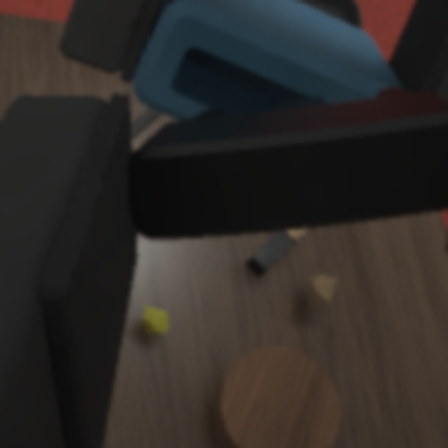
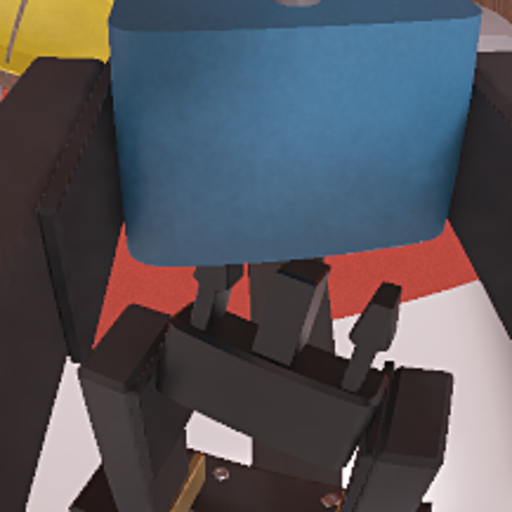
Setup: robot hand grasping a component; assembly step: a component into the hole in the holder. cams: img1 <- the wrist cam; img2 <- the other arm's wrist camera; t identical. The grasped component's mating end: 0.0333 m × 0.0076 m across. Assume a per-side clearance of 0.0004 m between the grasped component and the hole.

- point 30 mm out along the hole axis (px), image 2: (275, 348)
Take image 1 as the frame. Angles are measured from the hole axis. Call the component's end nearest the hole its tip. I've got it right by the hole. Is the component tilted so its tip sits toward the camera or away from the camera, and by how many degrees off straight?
Tip away from the camera, 15.5°
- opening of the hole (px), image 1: (276, 109)
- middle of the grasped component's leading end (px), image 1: (303, 123)
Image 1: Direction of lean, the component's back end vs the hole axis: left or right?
left
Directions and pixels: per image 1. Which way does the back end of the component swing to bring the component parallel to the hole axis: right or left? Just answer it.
right
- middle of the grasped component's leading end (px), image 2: (305, 266)
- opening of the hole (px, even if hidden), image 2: (285, 223)
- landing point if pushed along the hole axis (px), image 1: (299, 104)
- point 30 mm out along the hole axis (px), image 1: (292, 206)
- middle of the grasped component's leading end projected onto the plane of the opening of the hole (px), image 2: (308, 231)
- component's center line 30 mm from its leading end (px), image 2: (260, 401)
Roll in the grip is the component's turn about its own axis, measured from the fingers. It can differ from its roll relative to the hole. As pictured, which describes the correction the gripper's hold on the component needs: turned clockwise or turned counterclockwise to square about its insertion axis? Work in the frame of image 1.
It needs to be turned clockwise.
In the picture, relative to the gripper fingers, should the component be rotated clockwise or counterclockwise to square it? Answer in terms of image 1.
It should be rotated clockwise.
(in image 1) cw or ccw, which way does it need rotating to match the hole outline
cw
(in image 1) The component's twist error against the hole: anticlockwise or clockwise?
The twist error is anticlockwise.
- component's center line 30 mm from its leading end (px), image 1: (301, 171)
